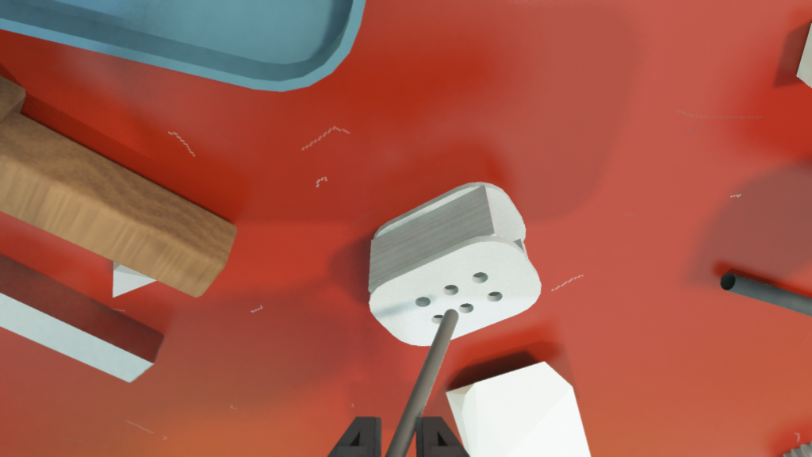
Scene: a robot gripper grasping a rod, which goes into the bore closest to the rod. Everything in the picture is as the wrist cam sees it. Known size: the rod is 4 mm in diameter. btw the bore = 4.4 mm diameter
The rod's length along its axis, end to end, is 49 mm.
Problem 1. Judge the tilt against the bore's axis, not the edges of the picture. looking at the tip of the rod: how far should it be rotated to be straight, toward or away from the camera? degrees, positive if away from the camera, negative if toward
-3.2°
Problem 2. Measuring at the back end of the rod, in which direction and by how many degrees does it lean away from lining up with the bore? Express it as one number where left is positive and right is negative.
+20.8°
